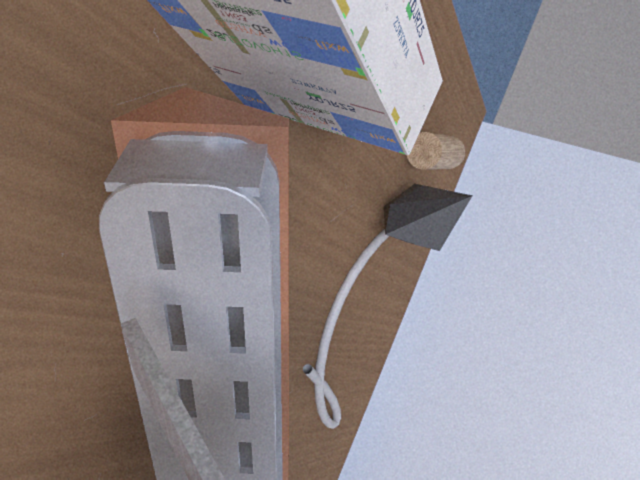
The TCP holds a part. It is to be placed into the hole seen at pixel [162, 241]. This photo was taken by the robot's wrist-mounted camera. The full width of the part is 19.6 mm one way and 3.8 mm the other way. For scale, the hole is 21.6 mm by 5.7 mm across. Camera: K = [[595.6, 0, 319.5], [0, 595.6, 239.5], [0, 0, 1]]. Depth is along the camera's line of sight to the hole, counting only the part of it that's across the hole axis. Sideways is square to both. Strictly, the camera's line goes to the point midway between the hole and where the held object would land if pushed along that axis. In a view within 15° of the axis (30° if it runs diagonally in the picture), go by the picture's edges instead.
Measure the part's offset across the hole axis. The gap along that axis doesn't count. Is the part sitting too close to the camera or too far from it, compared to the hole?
Too far
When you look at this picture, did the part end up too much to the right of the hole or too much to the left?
right
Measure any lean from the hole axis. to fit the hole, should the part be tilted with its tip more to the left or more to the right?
right
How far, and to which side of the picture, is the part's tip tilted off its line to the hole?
34° to the left
